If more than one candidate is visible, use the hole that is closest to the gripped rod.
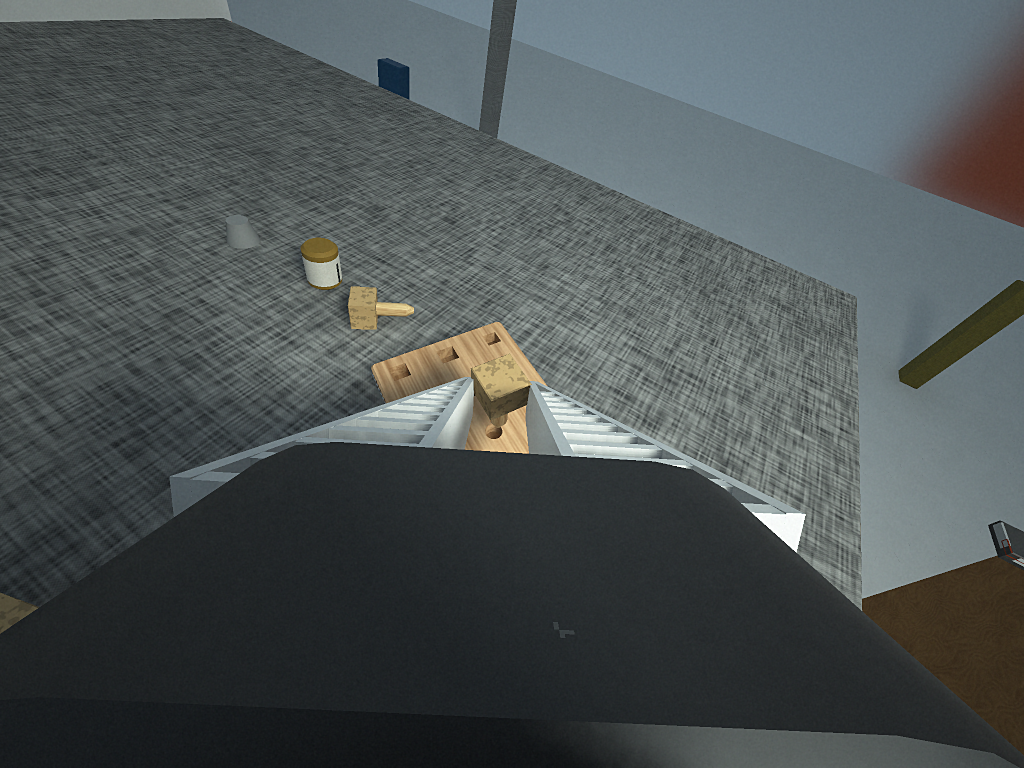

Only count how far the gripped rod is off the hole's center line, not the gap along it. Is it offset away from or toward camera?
Toward
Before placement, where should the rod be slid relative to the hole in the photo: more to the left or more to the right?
It should be slid more to the left.
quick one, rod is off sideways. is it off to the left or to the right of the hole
to the right
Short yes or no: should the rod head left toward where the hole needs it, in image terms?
Yes
